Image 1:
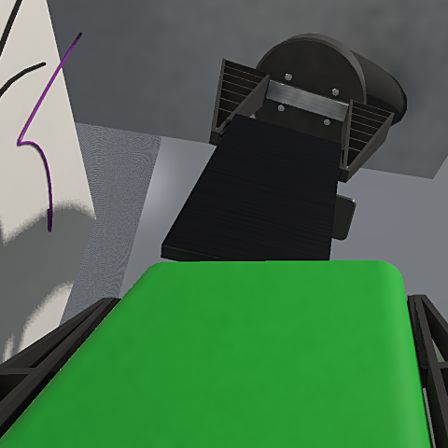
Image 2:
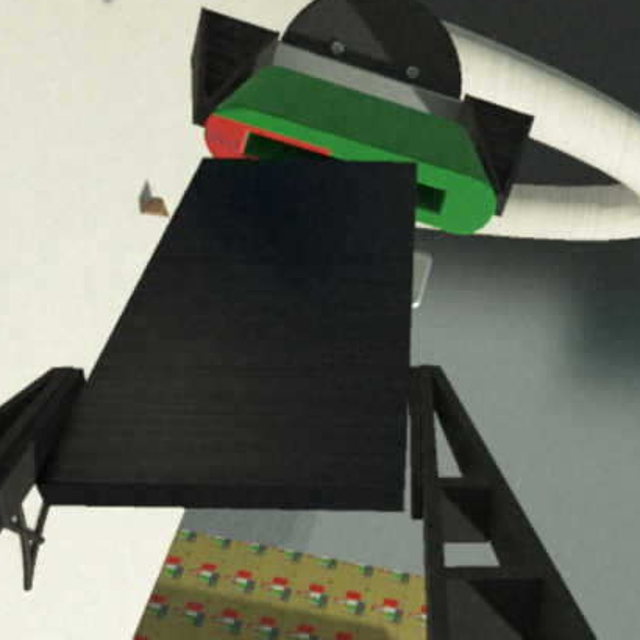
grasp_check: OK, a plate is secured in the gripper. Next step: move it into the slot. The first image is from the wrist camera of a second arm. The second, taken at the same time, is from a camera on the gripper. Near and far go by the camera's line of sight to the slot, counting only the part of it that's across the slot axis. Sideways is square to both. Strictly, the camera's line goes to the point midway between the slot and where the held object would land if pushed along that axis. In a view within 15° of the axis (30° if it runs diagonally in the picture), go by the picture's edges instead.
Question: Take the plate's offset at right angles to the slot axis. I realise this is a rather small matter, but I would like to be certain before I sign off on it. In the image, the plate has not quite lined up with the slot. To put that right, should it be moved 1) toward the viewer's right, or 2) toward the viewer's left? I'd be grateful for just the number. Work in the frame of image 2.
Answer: 1
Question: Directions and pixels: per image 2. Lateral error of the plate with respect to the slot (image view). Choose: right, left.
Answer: Left
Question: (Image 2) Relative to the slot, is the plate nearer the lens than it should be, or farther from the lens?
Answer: Nearer
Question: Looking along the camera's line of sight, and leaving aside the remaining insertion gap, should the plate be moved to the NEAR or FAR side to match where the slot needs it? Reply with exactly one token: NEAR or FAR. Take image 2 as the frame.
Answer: FAR
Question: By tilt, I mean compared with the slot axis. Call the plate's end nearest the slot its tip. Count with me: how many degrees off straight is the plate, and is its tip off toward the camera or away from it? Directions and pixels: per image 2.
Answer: 15 degrees, toward the camera.
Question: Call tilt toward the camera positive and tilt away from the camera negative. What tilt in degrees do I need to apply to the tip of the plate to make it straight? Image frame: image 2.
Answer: -15°
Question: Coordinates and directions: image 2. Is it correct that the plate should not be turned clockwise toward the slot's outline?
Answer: No
